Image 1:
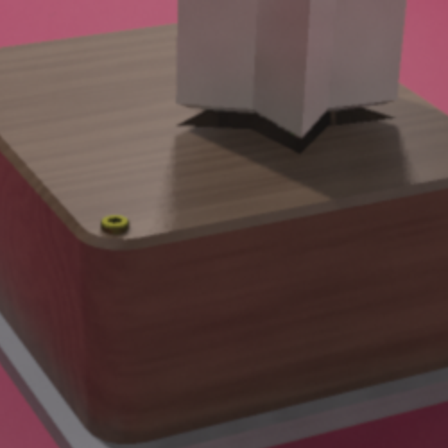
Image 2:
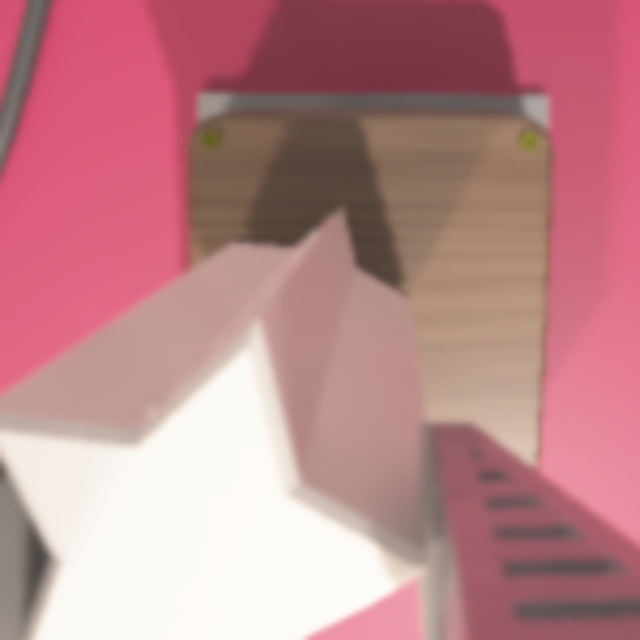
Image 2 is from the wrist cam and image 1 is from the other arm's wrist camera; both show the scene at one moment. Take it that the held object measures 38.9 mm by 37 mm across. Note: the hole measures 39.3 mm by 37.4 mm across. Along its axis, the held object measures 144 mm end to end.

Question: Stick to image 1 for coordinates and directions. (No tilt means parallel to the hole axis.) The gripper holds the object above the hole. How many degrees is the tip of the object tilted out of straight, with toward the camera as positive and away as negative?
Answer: -3°

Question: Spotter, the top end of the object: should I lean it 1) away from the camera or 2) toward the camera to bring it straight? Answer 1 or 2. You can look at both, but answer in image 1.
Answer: 1

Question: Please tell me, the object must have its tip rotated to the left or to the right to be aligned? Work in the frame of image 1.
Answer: To the right.

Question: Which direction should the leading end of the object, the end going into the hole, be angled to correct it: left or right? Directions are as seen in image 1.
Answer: right

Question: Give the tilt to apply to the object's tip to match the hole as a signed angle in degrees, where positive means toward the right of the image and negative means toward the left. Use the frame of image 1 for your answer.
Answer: +2°
